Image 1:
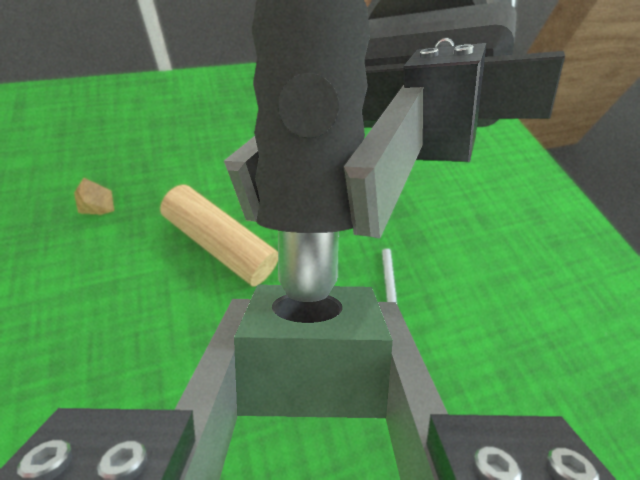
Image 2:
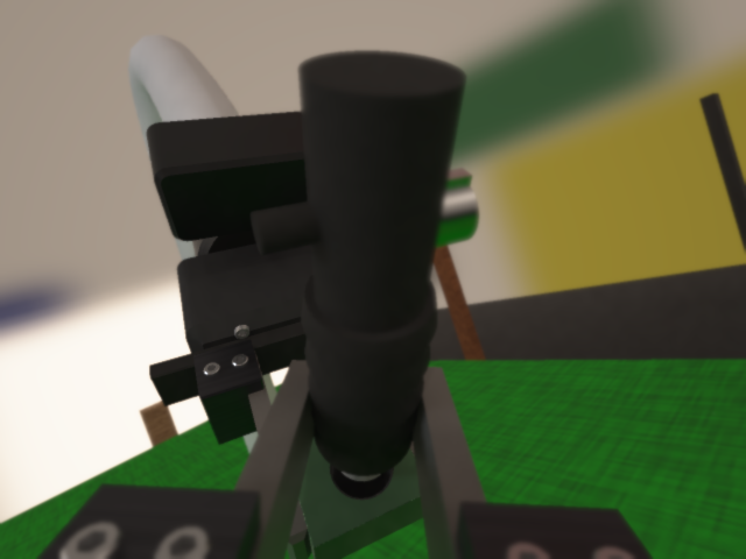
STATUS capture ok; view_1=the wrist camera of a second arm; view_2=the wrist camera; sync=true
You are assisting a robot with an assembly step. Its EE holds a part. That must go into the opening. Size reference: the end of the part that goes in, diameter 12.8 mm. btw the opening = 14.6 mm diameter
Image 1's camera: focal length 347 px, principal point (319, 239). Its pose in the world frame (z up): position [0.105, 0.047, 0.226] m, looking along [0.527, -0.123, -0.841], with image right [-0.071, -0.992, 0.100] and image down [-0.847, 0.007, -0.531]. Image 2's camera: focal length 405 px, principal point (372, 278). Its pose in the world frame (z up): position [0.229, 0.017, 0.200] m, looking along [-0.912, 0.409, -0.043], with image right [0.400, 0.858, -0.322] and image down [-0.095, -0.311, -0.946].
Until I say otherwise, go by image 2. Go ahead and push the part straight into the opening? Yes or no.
Yes. It's lined up and straight, so push it straight in.
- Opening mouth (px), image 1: (307, 305)
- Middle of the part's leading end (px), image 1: (307, 292)
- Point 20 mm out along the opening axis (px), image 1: (308, 217)
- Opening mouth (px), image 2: (361, 465)
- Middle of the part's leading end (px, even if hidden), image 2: (362, 460)
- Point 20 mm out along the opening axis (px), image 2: (363, 423)
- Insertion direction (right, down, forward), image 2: [-0.04, 0.75, 0.66]
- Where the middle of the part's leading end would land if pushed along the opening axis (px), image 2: (361, 465)
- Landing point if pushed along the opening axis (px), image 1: (307, 305)
